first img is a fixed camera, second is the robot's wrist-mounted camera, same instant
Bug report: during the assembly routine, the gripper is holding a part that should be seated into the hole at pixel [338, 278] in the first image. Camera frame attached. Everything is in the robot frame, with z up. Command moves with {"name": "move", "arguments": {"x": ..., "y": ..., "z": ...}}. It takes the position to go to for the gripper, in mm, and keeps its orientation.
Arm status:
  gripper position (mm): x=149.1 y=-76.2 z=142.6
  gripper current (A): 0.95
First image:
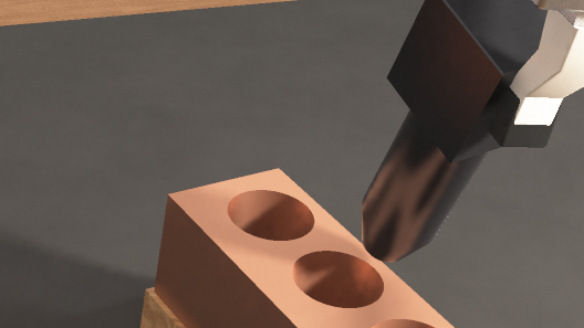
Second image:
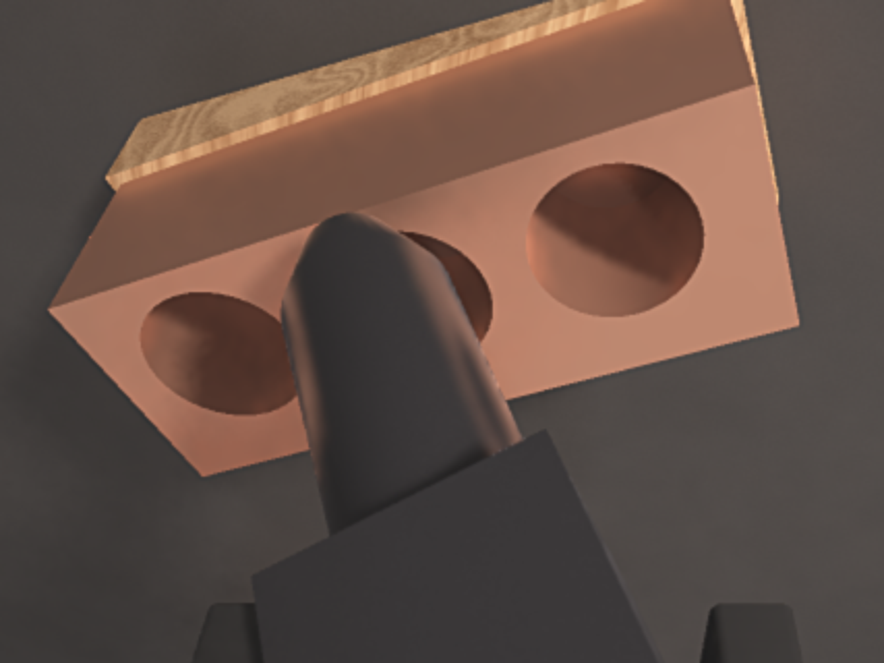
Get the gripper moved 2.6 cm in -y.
{"name": "move", "arguments": {"x": 149.1, "y": -102.2, "z": 142.6}}
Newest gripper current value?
0.95 A
